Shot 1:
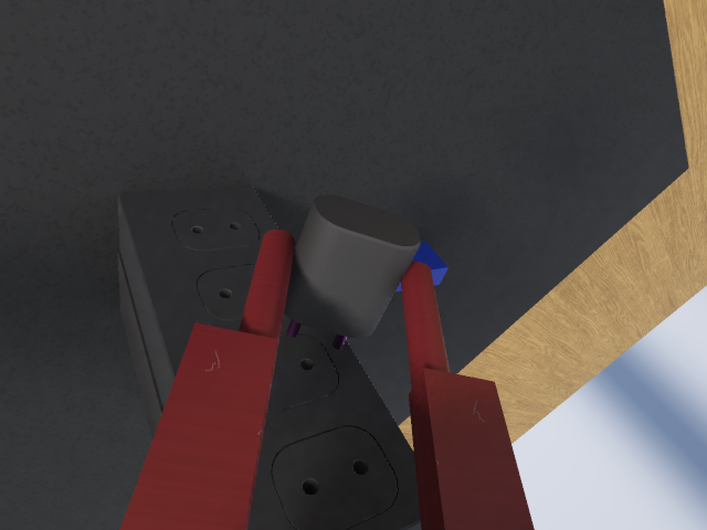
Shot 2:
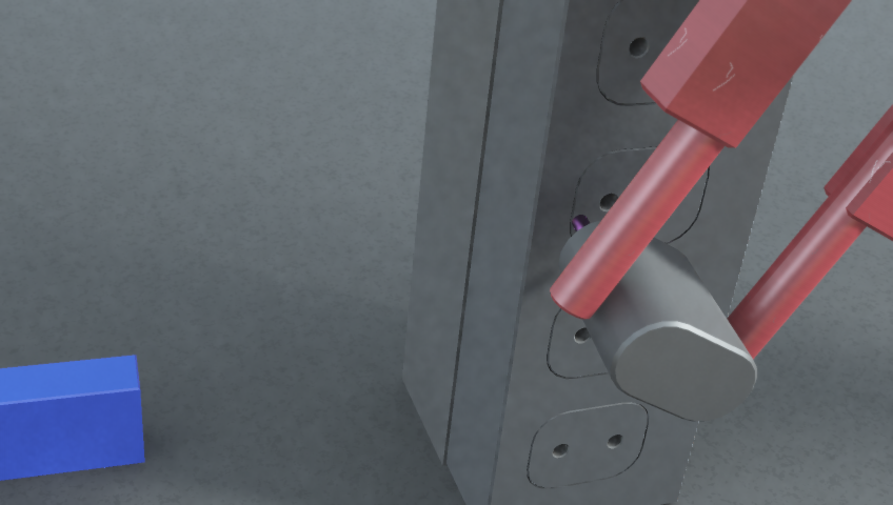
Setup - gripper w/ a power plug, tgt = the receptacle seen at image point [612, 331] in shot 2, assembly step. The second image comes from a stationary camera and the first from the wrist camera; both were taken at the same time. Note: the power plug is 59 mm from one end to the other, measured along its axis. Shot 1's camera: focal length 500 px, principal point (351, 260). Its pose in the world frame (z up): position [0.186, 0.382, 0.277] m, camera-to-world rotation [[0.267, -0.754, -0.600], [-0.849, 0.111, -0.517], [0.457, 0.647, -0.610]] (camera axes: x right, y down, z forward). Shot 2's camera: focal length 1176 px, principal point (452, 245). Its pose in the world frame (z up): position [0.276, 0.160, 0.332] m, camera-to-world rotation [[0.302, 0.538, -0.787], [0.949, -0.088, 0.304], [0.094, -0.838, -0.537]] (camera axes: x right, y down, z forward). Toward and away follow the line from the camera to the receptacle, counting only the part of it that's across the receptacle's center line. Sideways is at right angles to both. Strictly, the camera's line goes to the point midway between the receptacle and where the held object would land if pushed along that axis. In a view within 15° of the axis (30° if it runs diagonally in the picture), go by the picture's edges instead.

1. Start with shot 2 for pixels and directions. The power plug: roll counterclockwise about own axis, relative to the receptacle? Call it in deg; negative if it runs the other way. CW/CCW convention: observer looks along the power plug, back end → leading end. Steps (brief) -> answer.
Across its leading end, its midline runs from (601, 240) to (610, 228)
Matched to the receptacle, that would run from (604, 240) to (607, 227)
So it's rolled about 29° clockwise
Answer: -29

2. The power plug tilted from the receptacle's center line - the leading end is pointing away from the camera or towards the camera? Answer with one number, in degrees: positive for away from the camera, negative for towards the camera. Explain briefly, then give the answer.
If it were straight, the power plug would be seen about 43° from end-on
It's seen about 39° from end-on
Its back end leans 43 - 39 = 4° towards the camera, so its leading end points away from the camera
Answer: 4

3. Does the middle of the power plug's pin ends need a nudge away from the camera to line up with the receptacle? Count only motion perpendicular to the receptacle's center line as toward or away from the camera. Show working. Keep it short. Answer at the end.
Shot 2: leading end at (606, 234), receptacle at (612, 331)
Shot 1: leading end at (314, 340), receptacle at (246, 289)
Let g be the gap along the axis, d the offset away from shot 2's camera, and s the offset to the right in shot 2
s ≈ 15.1 mm
In shot 2 it looks -22.0 mm out along the axis: 0.73 g + 0.69 d - 0.02 s = -22.0
In shot 1 it looks 29.3 mm across the axis (right is positive): -0.9 d - 0.44 s = 29.3
Solving: g = 8.0 mm, d = -39.9 mm
Answer: yes

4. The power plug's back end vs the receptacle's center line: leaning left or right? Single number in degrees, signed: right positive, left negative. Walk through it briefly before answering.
Leading end at (606, 234)
50 mm back along its center line: (672, 350)
If it were straight, that would be at (696, 346)
The difference has a component of 21.9 px left
At about 4.3 px/mm, that's 21.9 / 4.3 = 5.1 mm
Its back end leans asin(5.1 / 50) = 6° that way, so its leading end points right
Answer: -6
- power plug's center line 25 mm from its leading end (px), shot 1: (335, 294)
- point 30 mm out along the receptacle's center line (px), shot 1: (255, 237)
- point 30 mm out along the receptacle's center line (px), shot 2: (659, 396)
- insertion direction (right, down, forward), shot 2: [-0.32, -0.54, 0.78]
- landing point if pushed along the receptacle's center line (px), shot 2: (593, 219)
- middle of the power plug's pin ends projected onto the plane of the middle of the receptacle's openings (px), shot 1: (310, 352)
